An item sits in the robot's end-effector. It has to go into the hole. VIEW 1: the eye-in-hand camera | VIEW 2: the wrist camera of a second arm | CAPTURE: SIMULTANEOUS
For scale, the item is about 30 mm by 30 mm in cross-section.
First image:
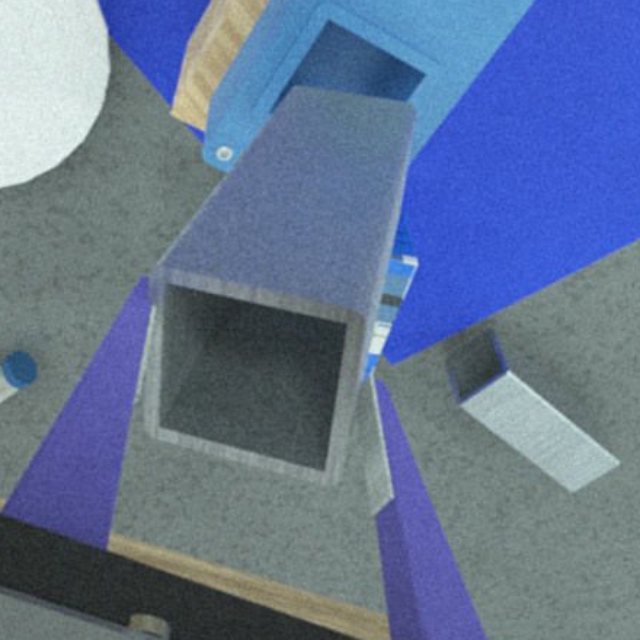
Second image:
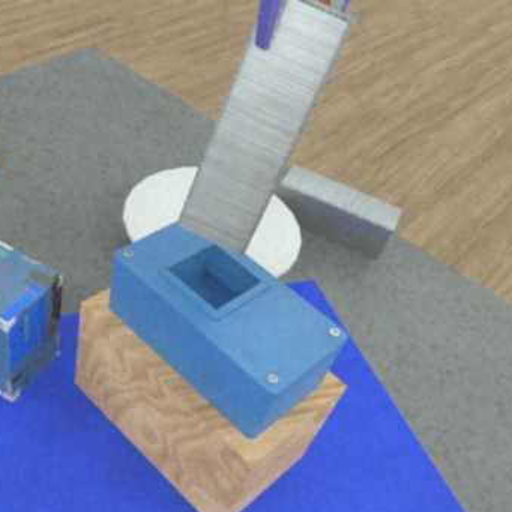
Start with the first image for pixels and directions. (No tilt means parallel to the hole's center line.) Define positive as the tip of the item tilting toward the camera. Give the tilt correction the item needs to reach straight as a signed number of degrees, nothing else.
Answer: 10
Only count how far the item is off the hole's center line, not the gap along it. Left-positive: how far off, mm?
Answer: 3.3 mm
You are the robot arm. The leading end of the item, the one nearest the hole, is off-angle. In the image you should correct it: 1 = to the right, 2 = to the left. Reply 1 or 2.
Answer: 2
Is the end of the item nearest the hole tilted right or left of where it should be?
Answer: right
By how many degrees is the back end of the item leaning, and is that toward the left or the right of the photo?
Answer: 13°, toward the left.
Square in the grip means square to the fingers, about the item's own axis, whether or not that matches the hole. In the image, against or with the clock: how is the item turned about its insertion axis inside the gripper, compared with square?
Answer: against the clock
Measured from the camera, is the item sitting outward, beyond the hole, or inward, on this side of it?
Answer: Outward
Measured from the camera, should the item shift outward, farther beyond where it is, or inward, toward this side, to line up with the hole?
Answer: Inward
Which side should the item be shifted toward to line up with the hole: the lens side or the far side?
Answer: the lens side
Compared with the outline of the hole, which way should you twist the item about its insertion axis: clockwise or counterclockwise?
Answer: Twist it clockwise.
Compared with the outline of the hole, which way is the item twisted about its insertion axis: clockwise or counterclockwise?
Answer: It's twisted counterclockwise.
